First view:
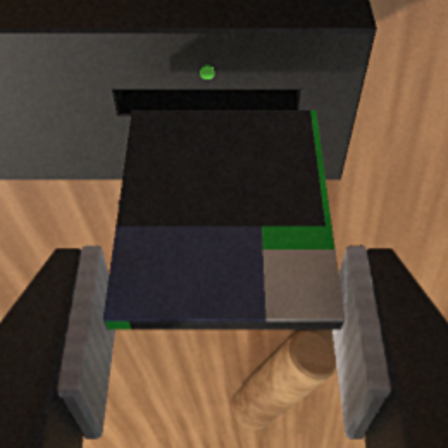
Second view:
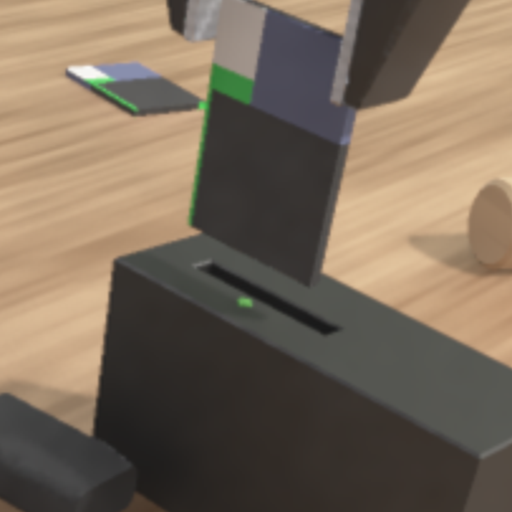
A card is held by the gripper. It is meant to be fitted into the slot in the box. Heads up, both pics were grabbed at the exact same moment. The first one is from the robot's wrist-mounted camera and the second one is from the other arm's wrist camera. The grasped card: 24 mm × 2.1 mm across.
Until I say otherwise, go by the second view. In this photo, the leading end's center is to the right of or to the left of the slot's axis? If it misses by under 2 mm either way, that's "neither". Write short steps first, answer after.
Leading end at (251, 254), slot at (266, 296)
Gap along the axis ≈ 6.0 mm
Pushed straight in, it lands at (244, 294)
Its miss has a component of 22.5 px to the left
Scale that way ≈ 6.74 px/mm
Offset = 22.5 / 6.74 = 3.3 mm
Final answer: left
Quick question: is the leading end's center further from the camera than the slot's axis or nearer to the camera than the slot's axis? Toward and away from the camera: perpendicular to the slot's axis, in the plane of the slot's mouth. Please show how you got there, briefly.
The second view: leading end at (251, 254), slot at (266, 296)
The first view: leading end at (223, 116), slot at (208, 103)
Let g be the gap along the axis, d the offset away from the second view's camera, and s the offset to the right in the second view
s ≈ -3.3 mm
In the second view it looks 5.2 mm out along the axis: 0.92 g + 0.39 d = 5.2
In the first view it looks 2.1 mm across the axis (right is positive): 0.63 d - 0.78 s = 2.1
Solving: g = 6.0 mm, d = -0.8 mm
Final answer: nearer
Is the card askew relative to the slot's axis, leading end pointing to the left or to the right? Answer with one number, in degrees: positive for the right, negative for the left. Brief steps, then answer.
Leading end at (251, 254)
30 mm back along its center line: (292, 34)
If it were straight, that would be at (292, 34)
The difference has a component of 0.0 px to the right
At about 7.58 px/mm, that's 0.0 / 7.58 = 0.0 mm
Its rear end leans asin(0.0 / 30) = 0° that way
Final answer: 0
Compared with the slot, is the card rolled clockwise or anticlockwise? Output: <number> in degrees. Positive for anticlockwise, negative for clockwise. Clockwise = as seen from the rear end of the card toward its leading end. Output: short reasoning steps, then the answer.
Across its leading end, its midline runs from (191, 224) to (314, 286)
Matched to the slot, that would run from (191, 224) to (314, 286)
So it's rolled about 0°
Final answer: 0
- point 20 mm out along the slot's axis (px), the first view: (205, 208)
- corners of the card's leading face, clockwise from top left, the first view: (131, 109), (316, 109), (313, 122), (134, 122)
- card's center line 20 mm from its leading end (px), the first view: (223, 233)
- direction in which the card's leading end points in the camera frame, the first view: [0.00, -0.83, 0.56]
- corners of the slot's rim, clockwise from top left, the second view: (194, 265), (211, 260), (342, 328), (324, 334)
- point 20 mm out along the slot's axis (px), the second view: (293, 160)
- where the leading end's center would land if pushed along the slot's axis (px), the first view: (223, 87)
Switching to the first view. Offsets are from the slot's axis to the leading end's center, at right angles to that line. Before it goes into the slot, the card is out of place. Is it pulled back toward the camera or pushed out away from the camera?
Pulled back
